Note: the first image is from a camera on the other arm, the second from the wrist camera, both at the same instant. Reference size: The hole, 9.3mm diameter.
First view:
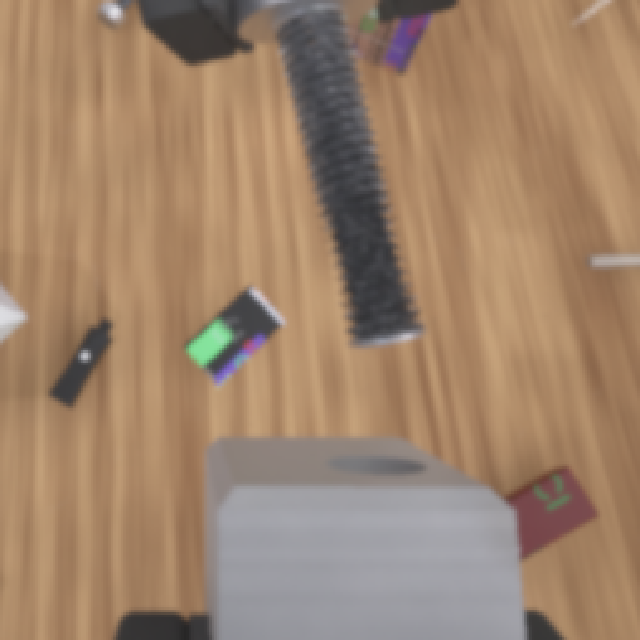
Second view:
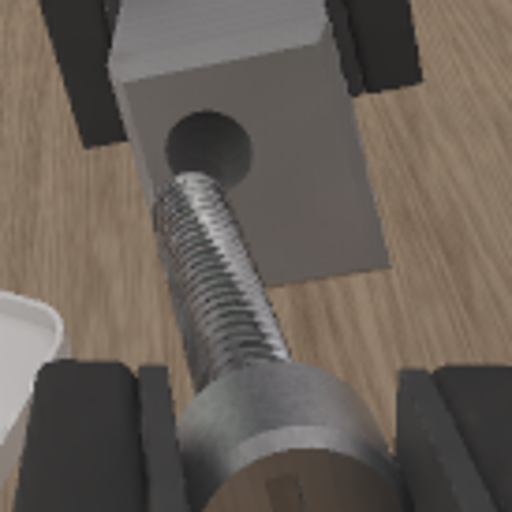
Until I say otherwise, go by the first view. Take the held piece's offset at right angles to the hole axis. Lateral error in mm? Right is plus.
1.6 mm

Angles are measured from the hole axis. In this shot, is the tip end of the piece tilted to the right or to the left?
It's tilted to the right.

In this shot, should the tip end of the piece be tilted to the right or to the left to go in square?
It should be tilted to the left.

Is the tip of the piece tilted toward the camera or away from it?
away

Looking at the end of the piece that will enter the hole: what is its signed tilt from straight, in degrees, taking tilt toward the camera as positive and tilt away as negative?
-4°
